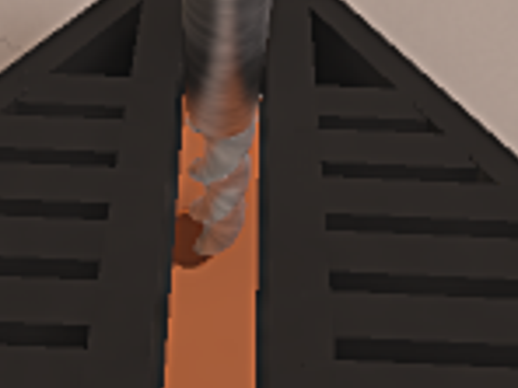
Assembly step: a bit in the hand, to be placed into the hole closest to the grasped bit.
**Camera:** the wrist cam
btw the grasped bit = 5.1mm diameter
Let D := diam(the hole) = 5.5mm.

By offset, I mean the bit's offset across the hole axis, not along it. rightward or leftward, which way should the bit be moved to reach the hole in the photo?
leftward
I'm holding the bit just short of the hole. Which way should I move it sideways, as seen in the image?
Left.
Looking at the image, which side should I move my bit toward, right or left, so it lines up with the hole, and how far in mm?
Left, 2.6 mm
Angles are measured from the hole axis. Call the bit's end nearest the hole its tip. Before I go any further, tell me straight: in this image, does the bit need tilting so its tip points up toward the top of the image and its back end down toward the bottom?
Yes
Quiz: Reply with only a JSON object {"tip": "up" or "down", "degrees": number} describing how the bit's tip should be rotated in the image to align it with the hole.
{"tip": "up", "degrees": 5}
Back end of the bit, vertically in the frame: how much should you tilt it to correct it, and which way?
5°, down
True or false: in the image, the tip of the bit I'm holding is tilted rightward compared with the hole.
True
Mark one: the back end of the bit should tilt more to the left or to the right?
right
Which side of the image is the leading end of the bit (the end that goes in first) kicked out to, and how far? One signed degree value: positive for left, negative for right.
-2°
